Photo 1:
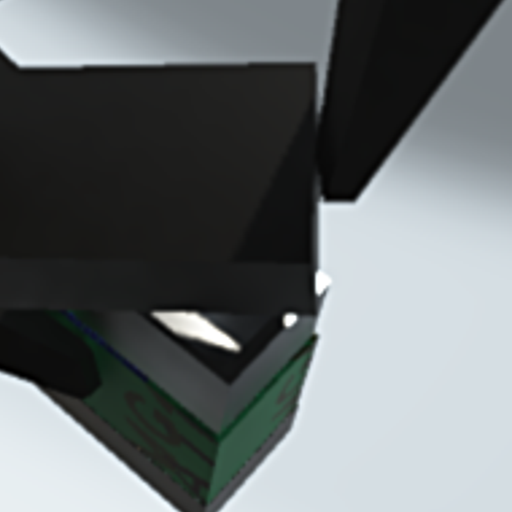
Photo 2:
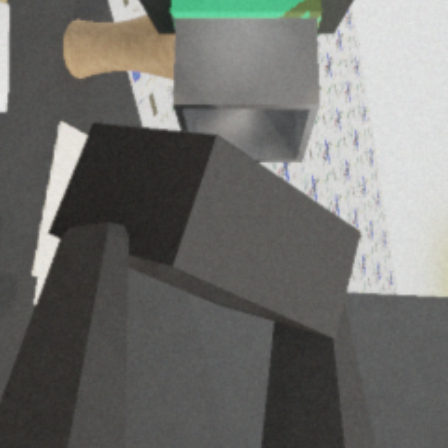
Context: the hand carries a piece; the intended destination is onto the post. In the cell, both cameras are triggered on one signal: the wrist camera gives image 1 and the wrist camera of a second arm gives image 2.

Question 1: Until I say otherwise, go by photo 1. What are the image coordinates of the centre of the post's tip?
(170, 247)
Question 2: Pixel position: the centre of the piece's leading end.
(155, 219)
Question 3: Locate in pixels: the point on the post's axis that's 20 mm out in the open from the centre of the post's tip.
(179, 157)
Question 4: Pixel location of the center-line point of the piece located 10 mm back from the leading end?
(142, 187)
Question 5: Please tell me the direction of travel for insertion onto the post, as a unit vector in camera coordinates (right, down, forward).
[-0.04, 0.64, 0.77]
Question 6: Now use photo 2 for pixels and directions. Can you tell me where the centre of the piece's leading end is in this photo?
(234, 178)
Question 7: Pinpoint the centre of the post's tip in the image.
(246, 137)
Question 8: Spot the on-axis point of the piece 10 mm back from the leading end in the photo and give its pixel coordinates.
(215, 237)
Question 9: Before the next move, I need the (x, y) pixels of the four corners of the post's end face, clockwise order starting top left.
(172, 104), (320, 104), (302, 162), (190, 162)
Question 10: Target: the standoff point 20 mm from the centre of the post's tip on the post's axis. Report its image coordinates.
(246, 257)
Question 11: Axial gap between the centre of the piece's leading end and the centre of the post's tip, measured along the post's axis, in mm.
7 mm
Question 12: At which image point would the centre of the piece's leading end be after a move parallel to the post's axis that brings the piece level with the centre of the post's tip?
(234, 135)
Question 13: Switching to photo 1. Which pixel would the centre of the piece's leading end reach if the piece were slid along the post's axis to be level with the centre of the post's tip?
(153, 251)
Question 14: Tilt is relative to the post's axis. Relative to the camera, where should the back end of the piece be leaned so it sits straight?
Away from the camera
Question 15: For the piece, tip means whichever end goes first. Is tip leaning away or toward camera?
away
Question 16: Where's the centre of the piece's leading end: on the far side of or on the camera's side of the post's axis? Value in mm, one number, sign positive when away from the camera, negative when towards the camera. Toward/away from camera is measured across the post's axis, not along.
-1
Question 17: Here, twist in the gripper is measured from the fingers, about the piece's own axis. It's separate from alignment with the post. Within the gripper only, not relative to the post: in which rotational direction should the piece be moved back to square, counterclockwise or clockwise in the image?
Counterclockwise
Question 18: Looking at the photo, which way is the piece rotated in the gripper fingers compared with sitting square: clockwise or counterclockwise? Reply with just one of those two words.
clockwise
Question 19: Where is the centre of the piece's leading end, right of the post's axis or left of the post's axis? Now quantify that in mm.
2 mm left
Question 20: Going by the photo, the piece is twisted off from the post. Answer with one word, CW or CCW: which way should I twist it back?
CW
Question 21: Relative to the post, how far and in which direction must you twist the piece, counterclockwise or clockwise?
Twist it 36° clockwise.
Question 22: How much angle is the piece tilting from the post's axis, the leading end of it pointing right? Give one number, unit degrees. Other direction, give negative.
+11
